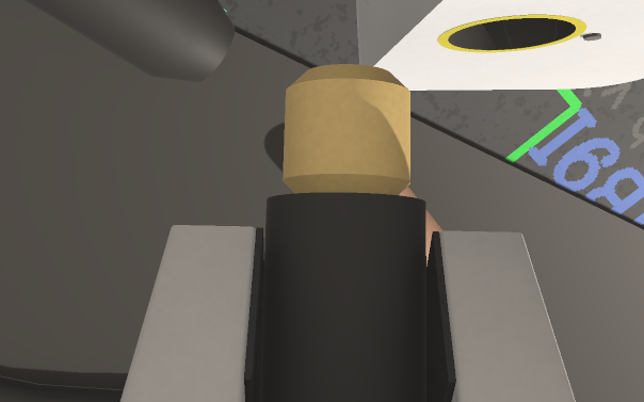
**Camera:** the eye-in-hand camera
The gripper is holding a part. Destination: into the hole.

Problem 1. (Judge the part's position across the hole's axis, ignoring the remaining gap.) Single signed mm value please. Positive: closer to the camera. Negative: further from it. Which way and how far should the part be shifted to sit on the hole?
-2.8
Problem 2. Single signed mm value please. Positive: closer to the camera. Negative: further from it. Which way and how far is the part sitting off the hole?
2.8
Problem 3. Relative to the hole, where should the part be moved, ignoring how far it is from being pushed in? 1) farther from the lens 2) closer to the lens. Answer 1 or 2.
1
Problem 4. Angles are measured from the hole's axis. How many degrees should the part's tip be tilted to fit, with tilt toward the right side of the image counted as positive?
-4°
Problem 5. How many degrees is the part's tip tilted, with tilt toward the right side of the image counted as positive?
4°
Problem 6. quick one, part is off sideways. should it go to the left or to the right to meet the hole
to the right
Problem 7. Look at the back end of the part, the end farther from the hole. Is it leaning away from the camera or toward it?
Toward it
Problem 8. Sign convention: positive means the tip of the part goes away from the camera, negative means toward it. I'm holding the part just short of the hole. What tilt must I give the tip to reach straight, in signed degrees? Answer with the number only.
-2
